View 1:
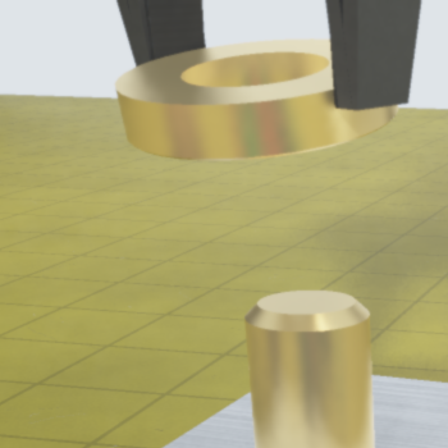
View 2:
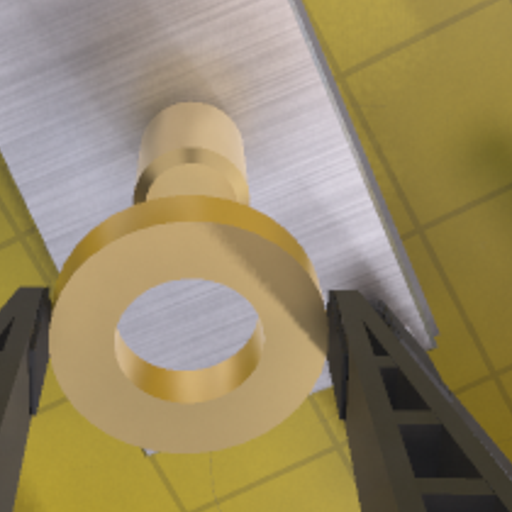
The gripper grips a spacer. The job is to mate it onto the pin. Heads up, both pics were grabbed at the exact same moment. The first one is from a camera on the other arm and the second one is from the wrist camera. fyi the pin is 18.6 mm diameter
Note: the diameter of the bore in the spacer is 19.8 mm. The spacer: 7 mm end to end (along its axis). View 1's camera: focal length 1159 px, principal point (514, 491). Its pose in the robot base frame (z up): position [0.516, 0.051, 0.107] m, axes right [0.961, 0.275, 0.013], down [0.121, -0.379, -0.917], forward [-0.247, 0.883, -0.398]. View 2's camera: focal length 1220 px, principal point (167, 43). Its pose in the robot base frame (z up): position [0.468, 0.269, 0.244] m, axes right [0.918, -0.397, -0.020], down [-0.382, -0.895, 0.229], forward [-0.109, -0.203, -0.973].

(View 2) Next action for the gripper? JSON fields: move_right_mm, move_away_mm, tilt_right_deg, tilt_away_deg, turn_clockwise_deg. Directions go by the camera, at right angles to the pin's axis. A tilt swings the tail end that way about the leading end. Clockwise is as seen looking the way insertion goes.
{"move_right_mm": 0.6, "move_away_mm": -5.1, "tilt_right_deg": -3, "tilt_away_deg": -9, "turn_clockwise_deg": 0}
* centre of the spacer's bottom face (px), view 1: (264, 120)
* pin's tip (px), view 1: (306, 301)
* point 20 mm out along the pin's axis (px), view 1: (298, 164)
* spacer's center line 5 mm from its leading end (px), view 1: (258, 83)
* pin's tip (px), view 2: (191, 207)
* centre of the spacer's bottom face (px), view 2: (186, 311)
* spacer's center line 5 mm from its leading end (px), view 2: (188, 333)
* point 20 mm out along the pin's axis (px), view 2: (191, 258)
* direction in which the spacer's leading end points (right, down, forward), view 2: [-0.03, -0.39, 0.92]
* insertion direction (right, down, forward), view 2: [0.02, -0.23, 0.97]
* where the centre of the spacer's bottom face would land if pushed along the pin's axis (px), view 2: (187, 238)
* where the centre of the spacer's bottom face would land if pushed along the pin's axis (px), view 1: (277, 307)

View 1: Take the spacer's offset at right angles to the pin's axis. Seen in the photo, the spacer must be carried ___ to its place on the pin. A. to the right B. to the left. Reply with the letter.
A

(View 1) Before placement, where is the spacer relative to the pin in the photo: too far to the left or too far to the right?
It's too far to the left.
